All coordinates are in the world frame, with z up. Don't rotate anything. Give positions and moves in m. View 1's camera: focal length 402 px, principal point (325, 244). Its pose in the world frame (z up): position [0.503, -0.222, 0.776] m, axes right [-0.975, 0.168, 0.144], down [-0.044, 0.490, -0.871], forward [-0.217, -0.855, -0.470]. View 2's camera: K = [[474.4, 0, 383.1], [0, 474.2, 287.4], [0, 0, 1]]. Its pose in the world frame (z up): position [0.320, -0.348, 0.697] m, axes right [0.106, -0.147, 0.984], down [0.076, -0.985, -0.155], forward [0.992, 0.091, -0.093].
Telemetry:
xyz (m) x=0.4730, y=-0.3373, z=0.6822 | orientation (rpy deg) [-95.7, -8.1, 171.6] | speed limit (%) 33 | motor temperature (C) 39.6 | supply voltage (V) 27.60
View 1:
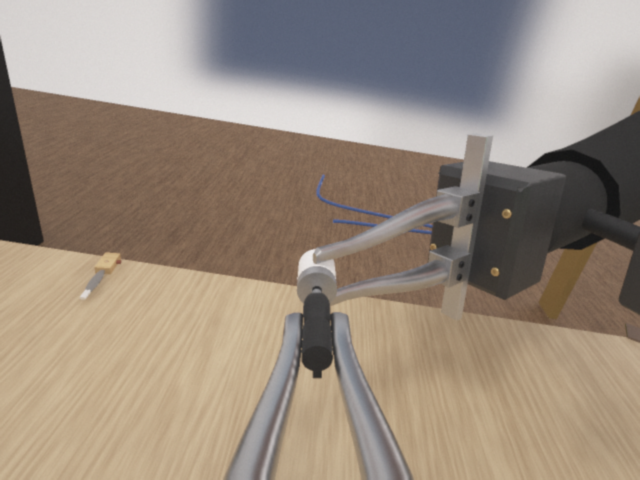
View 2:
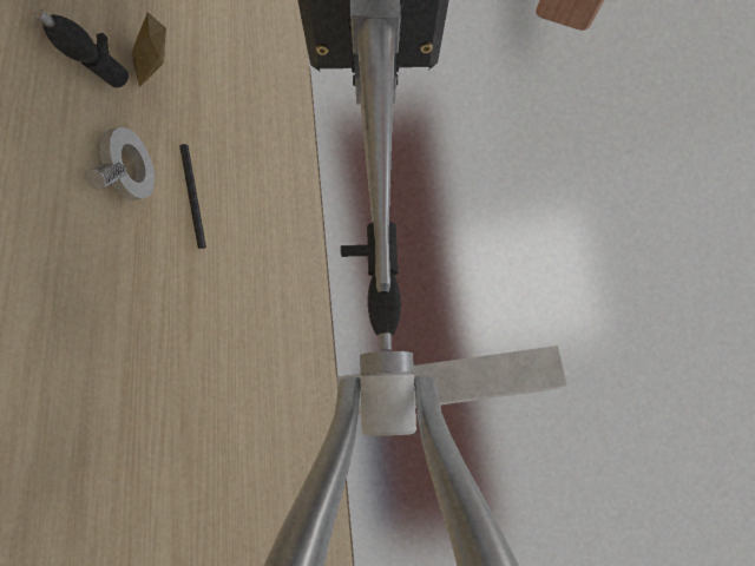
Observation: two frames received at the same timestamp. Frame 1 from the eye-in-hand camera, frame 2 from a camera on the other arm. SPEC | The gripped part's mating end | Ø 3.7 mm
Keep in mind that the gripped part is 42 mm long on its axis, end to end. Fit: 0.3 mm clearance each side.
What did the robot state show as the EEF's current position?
x=0.4730, y=-0.3373, z=0.6822
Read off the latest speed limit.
33%
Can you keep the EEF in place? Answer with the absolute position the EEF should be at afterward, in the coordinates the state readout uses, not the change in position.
x=0.4730, y=-0.3373, z=0.6822
